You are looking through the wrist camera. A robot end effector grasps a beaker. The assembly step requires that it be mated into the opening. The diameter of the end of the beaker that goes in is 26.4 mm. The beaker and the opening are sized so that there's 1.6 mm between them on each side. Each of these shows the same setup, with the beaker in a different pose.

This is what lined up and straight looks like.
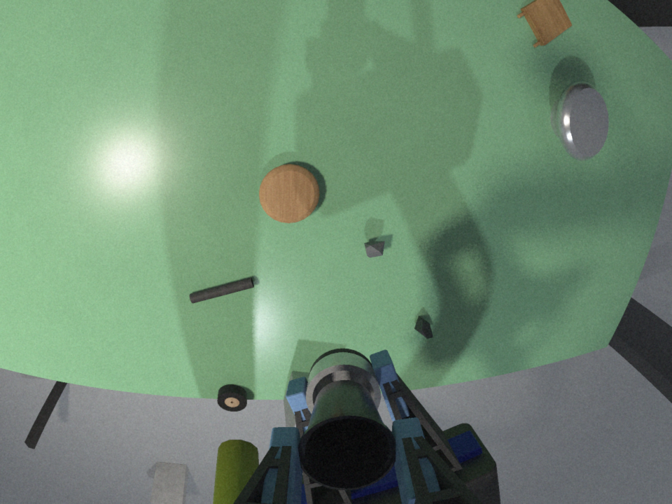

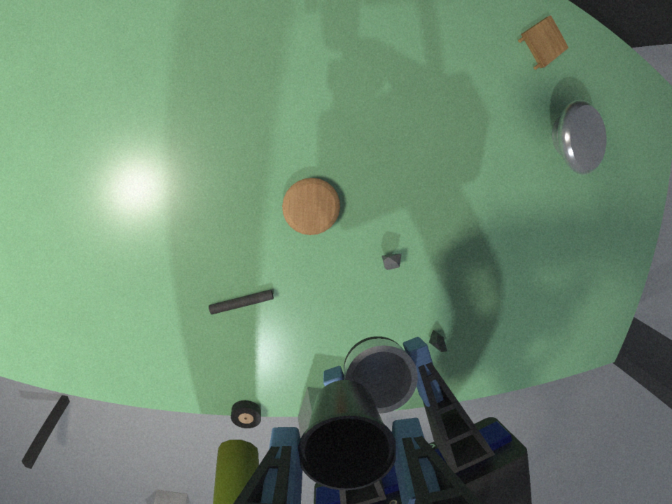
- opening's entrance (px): (381, 380)
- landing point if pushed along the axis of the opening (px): (343, 396)

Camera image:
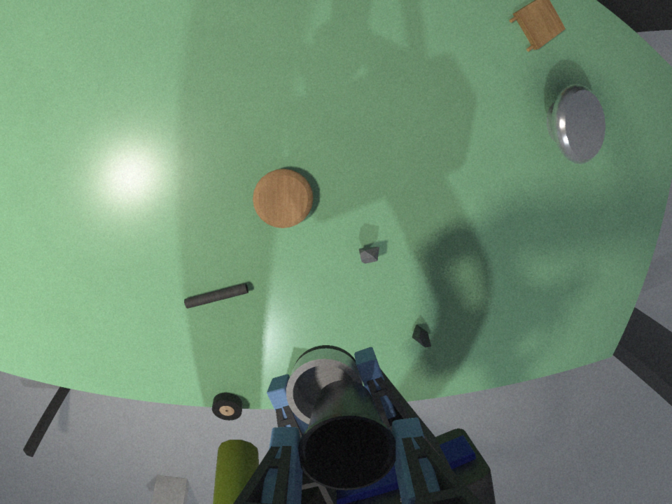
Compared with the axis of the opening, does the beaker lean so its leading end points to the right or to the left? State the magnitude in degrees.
left, 1°
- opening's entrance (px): (325, 394)
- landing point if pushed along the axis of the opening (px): (344, 403)

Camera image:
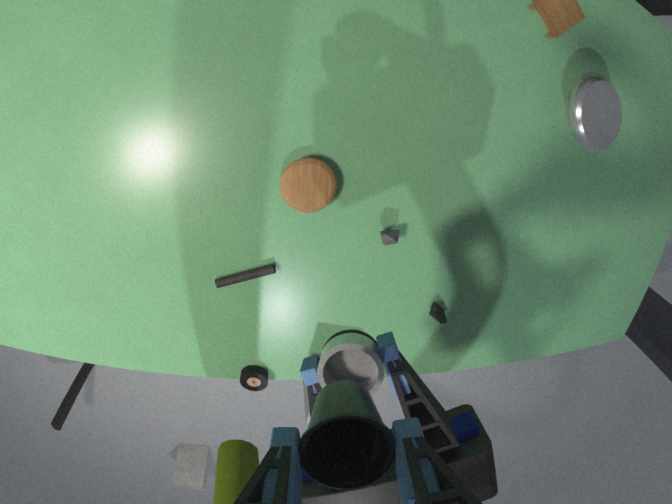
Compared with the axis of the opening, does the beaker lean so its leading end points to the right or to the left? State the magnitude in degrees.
left, 4°
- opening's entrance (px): (350, 374)
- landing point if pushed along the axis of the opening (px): (346, 377)

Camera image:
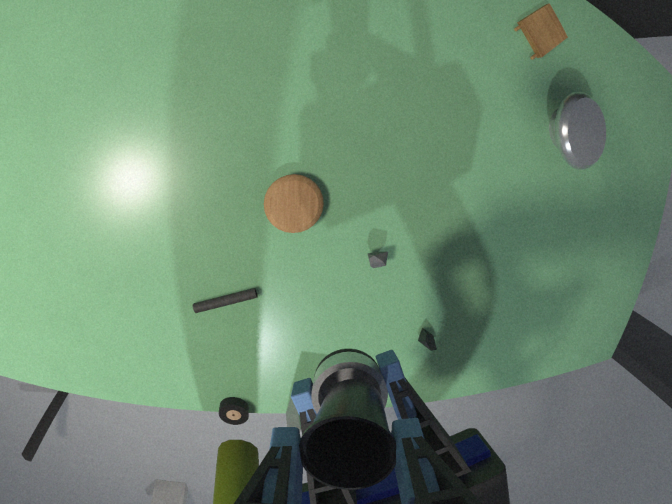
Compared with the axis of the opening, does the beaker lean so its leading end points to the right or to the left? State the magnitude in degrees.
right, 7°
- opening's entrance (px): (349, 397)
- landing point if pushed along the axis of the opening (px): (352, 400)

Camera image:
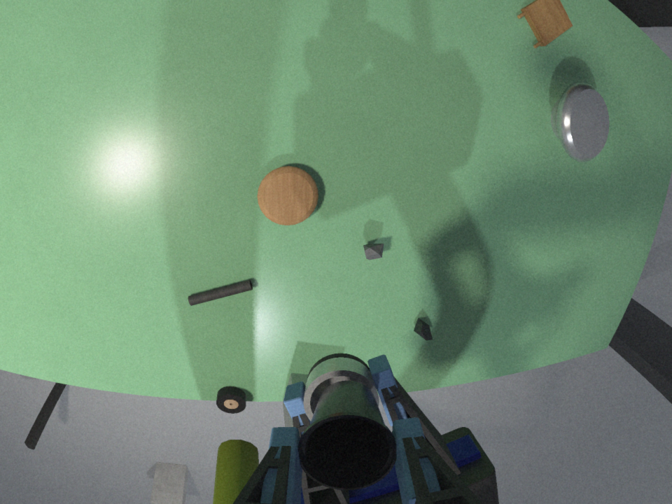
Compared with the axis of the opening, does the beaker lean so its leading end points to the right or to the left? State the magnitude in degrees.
right, 2°
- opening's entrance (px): (341, 403)
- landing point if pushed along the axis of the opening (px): (346, 400)

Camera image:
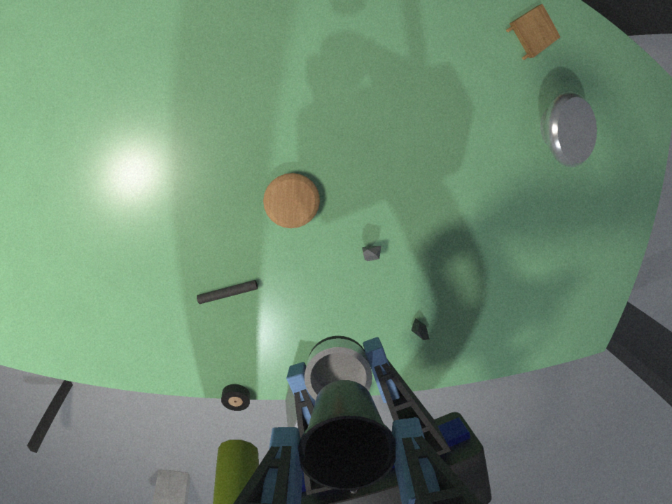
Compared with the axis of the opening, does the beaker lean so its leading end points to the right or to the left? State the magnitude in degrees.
0°
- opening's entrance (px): (338, 378)
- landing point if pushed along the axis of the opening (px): (342, 383)

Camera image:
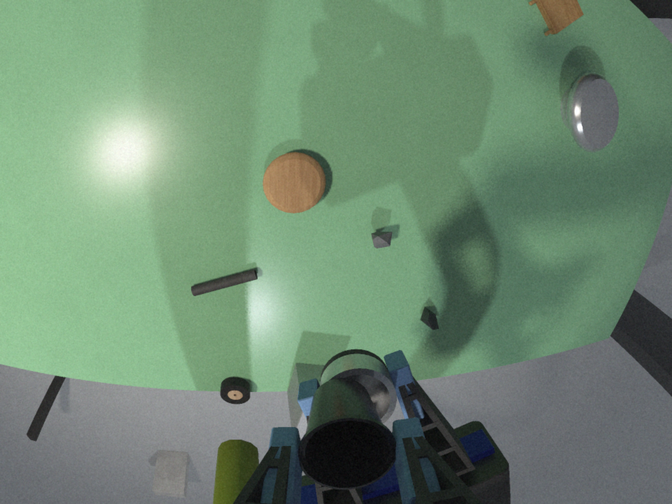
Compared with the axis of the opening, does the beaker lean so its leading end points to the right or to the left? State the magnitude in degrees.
left, 2°
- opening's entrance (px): (358, 402)
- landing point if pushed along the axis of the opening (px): (341, 402)
